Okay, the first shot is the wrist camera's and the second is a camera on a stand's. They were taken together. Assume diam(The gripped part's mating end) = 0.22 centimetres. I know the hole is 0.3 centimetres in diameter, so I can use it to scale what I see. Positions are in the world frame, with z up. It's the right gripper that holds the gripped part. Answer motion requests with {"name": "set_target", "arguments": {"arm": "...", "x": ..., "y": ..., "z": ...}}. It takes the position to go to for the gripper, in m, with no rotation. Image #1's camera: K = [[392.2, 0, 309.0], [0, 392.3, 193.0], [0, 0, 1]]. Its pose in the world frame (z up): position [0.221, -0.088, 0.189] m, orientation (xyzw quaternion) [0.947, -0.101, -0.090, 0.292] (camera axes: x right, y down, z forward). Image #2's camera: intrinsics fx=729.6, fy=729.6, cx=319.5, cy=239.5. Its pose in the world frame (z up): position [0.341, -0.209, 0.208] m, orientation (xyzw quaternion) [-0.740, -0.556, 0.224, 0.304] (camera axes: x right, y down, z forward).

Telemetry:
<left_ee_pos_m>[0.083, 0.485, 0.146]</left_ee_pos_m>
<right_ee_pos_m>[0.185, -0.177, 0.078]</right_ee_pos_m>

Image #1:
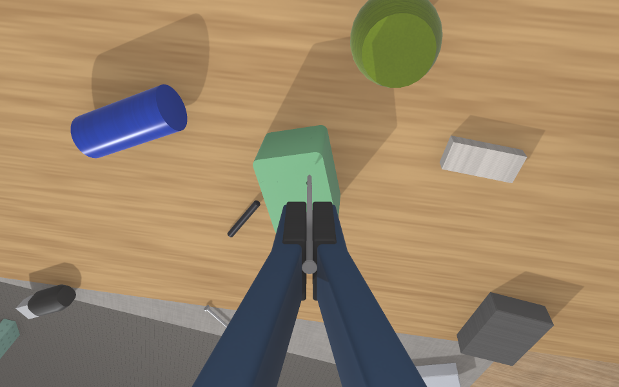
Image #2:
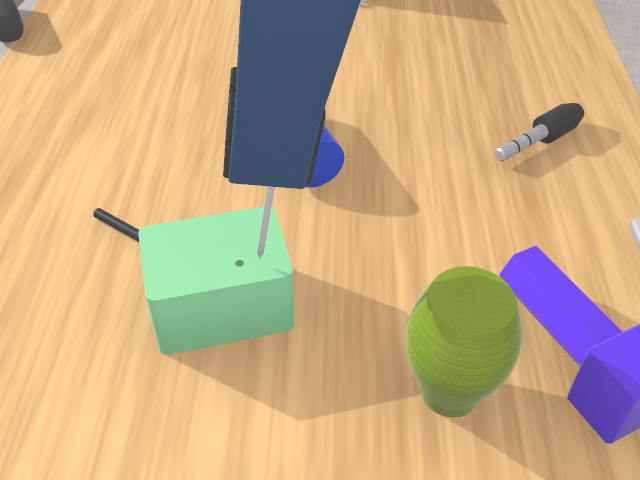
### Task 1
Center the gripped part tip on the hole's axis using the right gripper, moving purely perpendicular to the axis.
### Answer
{"name": "set_target", "arguments": {"arm": "right", "x": 0.183, "y": -0.183, "z": 0.078}}
